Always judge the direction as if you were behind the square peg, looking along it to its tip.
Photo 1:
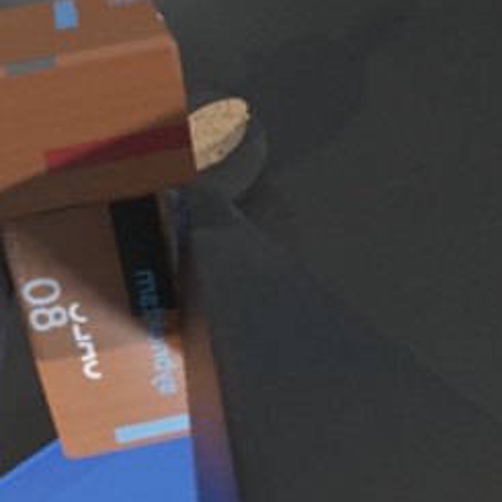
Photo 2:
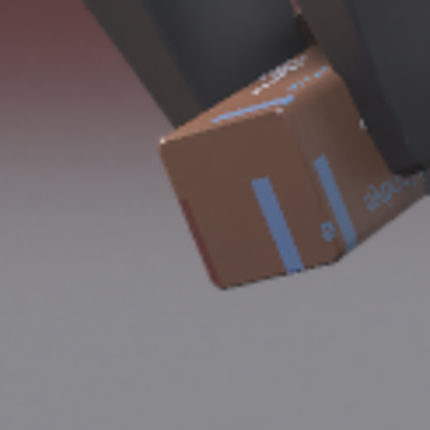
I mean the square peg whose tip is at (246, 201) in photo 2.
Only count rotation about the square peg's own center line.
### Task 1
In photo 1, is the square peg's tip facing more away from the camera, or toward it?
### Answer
Away
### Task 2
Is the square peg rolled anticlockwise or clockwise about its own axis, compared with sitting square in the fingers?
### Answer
Anticlockwise
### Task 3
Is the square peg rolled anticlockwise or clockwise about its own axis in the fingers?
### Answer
Anticlockwise
